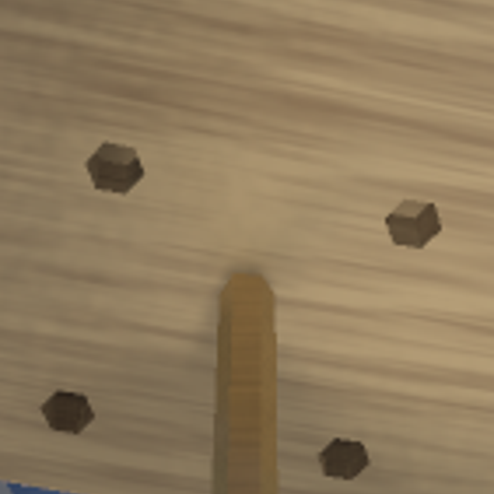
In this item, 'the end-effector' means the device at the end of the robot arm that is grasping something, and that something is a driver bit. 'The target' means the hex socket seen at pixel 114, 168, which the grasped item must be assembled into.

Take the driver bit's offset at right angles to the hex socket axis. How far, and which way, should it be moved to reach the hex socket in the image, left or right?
13 mm left
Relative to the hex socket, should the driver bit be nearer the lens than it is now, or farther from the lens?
Nearer
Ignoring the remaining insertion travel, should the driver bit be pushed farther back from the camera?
No.
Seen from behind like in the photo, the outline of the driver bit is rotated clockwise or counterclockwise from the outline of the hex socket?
counterclockwise
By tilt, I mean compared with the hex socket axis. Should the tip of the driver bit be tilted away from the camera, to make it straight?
Yes
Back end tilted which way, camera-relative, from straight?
Away from the camera.
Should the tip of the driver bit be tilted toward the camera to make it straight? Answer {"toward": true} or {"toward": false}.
{"toward": false}
